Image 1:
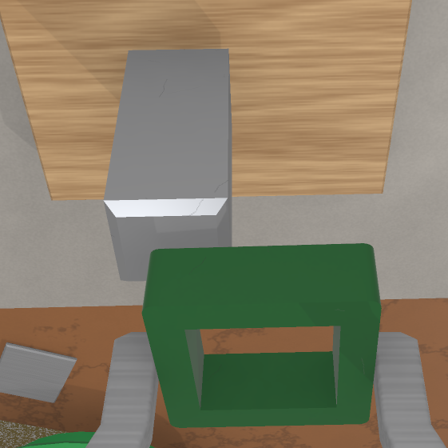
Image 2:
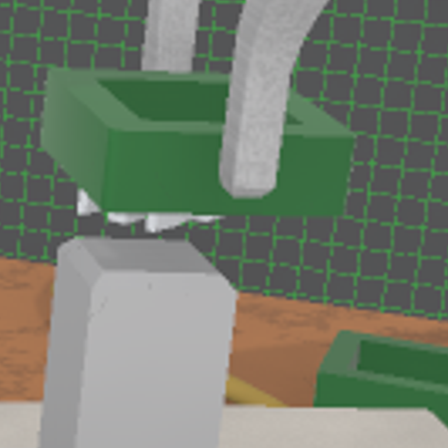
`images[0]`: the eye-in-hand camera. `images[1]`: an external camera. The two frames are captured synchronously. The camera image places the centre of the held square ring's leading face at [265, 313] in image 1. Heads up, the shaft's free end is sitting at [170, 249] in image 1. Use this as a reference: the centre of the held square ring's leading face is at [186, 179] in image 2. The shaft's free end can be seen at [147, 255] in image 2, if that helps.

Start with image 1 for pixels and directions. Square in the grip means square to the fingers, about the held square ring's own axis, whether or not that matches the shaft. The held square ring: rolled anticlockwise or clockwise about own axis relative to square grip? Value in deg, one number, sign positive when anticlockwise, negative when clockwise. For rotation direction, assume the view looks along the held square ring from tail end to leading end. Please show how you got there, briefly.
Across its leading end, its midline runs from [163, 316] to [368, 311]
Square in the fingers, that would run from [163, 313] to [367, 313]
So it's rolled about 2° anticlockwise
=> +2

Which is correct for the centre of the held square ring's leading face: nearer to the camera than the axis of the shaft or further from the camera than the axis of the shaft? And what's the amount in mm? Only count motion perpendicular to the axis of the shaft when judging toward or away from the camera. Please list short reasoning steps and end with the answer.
Image 1: leading end at [265, 313], shaft at [170, 249]
Image 2: leading end at [186, 179], shaft at [147, 255]
Let g be the gap along the axis, d the offset away from image 1's camera, and s the offset to the right in image 1
s ≈ 17.0 mm
In image 1 it looks 10.2 mm out along the axis: 0.75 g + 0.66 d - 0.06 s = 10.2
In image 2 it looks 4.5 mm across the axis (right is positive): 0.97 d - 0.23 s = 4.5
Solving: g = 7.3 mm, d = 8.7 mm
=> 8.7 mm further

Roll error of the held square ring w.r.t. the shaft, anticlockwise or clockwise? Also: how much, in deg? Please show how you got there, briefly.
Across its leading end, its midline runs from [163, 316] to [368, 311]
Matched to the shaft, that would run from [163, 313] to [367, 313]
So it's rolled about 2° anticlockwise
=> 2° anticlockwise

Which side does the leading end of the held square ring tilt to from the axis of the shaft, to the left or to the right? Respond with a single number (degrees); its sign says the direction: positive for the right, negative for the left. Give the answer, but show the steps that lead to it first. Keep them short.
Leading end at [265, 313]
10 mm back along its center line: [265, 361]
If it were straight, that would be at [267, 361]
The difference has a component of 1.8 px to the left
At about 5.89 px/mm, that's 1.8 / 5.89 = 0.3 mm
Its tail end leans asin(0.3 / 10) = 2° that way, so its leading end points to the right
=> +2
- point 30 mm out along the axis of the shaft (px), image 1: [159, 400]
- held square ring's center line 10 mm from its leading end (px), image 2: [194, 114]
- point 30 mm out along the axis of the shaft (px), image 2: [170, 46]
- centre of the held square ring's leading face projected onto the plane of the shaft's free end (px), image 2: [181, 225]
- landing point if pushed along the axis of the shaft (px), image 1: [264, 282]
